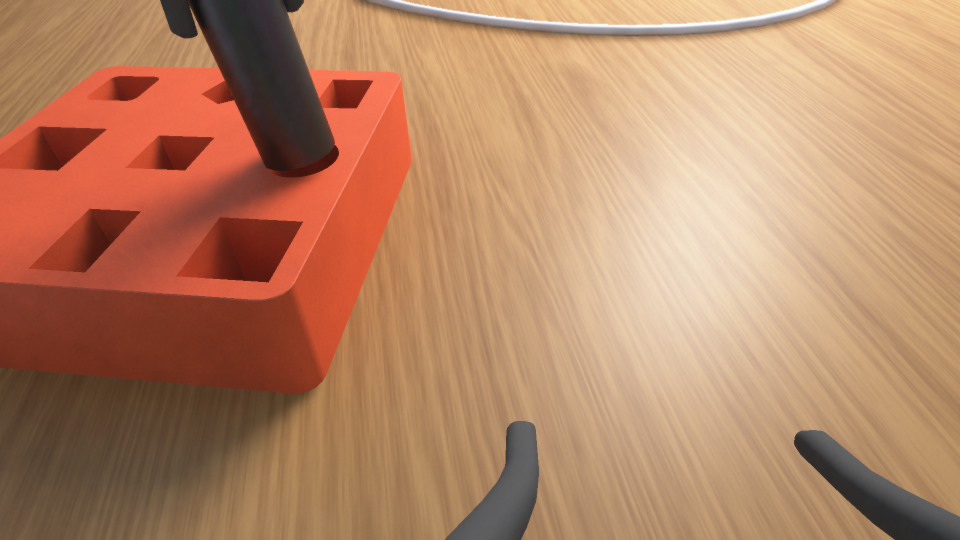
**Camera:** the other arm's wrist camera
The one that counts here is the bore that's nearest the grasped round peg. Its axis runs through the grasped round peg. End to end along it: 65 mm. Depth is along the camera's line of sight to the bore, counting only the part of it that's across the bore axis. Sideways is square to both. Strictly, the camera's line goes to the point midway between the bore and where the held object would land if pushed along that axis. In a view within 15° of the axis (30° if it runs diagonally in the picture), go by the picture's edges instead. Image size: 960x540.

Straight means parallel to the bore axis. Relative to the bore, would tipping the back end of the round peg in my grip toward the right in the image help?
Yes
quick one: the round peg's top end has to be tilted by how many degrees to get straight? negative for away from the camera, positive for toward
+4°
